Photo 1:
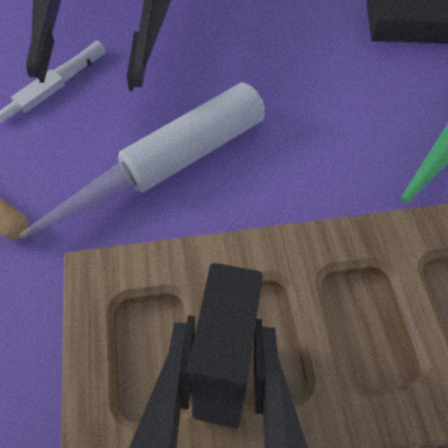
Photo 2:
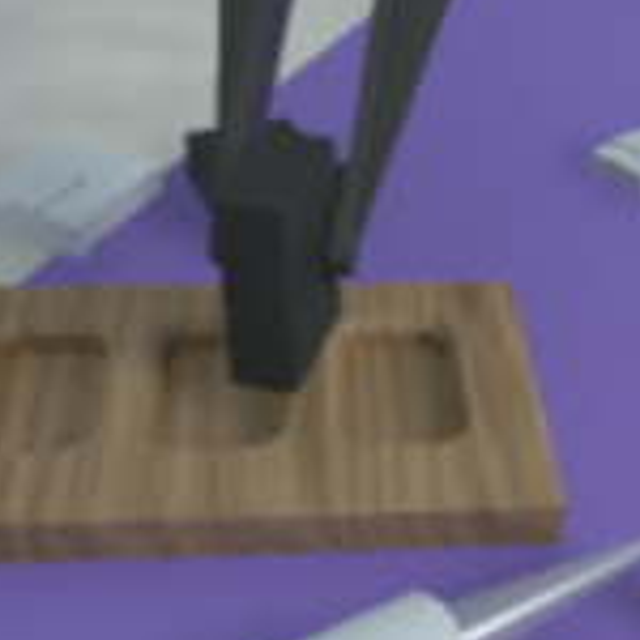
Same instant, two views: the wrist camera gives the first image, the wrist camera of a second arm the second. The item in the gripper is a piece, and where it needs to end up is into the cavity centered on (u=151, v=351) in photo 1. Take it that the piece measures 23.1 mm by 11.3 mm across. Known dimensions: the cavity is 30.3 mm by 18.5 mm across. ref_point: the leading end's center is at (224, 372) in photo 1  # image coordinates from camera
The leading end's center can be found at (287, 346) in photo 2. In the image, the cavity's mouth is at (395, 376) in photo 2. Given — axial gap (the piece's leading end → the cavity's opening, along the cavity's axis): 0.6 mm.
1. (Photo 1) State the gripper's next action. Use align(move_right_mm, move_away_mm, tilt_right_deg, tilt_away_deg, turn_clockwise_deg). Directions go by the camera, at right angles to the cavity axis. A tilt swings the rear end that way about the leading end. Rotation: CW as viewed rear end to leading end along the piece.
align(-16.6, 8.6, -2, -2, -19)
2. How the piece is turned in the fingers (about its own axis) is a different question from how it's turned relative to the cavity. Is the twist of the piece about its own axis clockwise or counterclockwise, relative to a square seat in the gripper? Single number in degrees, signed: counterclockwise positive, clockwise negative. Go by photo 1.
-8
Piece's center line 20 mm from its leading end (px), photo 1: (225, 342)
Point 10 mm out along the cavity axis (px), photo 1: (147, 337)
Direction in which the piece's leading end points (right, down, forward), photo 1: [0.03, 0.64, 0.76]
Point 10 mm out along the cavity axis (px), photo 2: (397, 324)
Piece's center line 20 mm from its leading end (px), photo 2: (281, 241)
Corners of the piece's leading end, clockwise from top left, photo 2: (279, 301), (342, 312), (296, 396), (227, 384)
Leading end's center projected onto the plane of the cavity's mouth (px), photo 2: (287, 349)
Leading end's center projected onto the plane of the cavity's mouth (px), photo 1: (224, 373)
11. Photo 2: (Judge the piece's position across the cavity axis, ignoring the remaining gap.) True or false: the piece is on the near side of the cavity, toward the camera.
False
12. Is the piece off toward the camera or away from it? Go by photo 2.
away
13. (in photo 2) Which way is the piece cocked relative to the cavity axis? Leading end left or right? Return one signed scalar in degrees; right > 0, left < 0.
+1
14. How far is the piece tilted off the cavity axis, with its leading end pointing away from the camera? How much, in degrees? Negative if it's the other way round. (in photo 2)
+2
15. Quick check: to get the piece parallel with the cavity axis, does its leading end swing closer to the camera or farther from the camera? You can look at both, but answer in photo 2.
Closer
